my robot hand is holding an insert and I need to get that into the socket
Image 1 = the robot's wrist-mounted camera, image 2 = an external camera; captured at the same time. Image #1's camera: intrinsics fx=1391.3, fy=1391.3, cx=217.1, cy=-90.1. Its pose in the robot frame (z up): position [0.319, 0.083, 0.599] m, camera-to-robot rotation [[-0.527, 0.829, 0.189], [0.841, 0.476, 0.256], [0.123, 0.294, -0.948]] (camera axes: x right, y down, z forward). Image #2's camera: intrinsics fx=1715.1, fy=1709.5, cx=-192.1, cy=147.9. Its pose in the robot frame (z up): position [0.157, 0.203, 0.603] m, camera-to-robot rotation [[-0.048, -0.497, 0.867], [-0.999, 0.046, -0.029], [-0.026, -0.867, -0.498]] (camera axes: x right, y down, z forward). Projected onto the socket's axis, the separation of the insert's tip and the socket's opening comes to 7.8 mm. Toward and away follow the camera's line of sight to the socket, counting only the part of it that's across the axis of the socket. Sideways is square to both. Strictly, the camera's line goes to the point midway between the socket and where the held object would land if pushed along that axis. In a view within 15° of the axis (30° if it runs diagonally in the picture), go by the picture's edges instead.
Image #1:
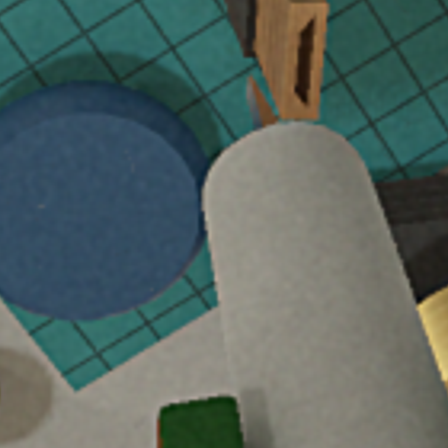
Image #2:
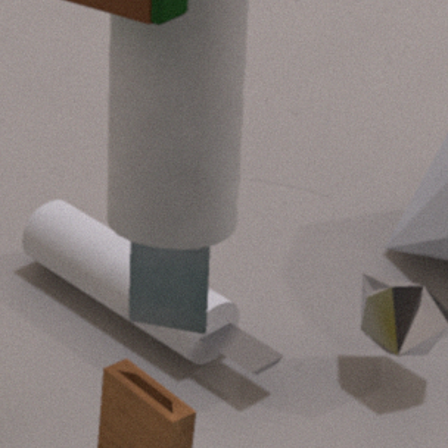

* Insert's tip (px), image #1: [266, 112]
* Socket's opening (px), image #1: [304, 62]
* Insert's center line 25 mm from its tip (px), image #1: [298, 235]
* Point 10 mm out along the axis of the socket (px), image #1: [319, 95]
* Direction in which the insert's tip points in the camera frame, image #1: [-0.10, -0.38, 0.92]
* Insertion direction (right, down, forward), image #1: [-0.12, -0.29, 0.95]
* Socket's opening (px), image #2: [149, 389]
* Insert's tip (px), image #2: [168, 325]
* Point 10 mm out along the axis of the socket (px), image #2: [153, 336]
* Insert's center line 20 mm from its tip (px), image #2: [172, 208]
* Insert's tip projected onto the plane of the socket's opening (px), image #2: [164, 366]
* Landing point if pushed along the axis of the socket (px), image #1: [256, 85]
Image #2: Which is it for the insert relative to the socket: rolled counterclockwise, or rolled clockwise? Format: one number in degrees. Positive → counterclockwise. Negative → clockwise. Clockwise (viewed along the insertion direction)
33
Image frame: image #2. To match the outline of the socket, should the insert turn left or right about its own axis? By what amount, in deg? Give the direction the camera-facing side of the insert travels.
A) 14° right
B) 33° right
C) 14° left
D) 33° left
D
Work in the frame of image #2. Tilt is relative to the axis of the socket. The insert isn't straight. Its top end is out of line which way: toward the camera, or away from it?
away
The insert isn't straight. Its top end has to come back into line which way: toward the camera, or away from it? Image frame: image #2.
toward
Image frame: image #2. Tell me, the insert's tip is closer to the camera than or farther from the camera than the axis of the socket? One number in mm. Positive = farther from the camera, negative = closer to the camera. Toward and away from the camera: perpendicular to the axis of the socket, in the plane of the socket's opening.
6.3
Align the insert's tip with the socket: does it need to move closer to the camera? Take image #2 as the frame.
Yes
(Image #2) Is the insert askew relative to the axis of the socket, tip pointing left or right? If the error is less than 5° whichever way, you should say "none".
none
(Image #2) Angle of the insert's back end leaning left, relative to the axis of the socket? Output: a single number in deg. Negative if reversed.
3
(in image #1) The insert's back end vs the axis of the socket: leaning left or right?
Left
